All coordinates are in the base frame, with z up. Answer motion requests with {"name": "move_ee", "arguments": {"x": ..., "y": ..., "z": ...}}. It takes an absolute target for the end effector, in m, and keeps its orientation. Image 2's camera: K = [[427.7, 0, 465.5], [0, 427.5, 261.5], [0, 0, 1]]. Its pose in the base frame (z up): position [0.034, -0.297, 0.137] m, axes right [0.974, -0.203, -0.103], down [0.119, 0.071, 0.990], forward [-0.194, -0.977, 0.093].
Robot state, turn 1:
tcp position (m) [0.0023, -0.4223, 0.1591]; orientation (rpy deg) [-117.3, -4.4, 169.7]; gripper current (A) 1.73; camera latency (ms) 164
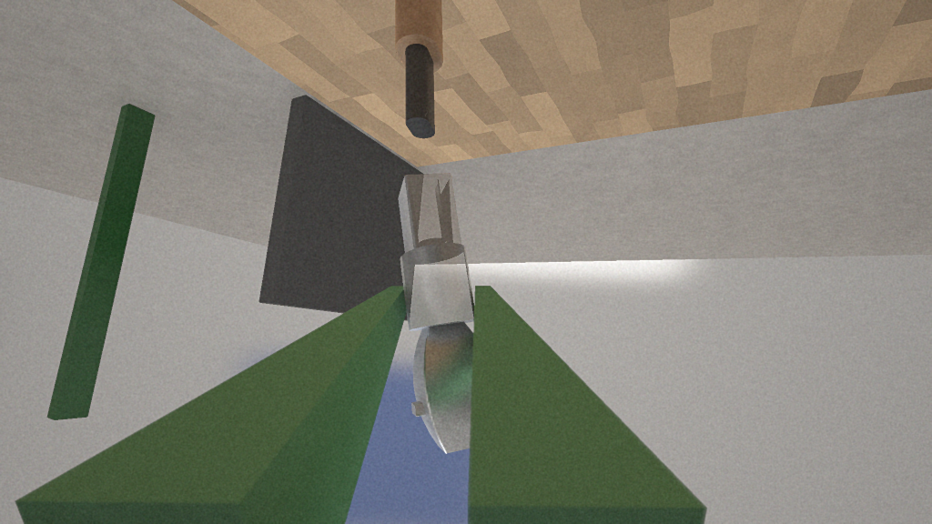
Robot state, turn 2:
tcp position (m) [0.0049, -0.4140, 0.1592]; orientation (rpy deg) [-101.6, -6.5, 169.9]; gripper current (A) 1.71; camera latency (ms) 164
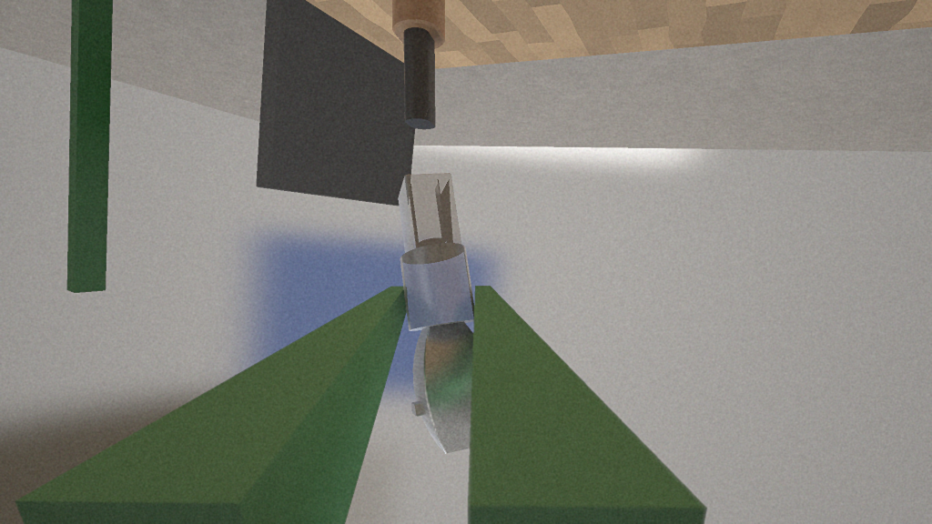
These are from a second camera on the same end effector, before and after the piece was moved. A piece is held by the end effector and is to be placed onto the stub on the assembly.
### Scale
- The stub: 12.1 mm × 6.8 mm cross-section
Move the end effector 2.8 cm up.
{"name": "move_ee", "arguments": {"x": 0.0049, "y": -0.4140, "z": 0.1872}}

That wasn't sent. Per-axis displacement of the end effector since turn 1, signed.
[0.0026, 0.0083, 0.0001]
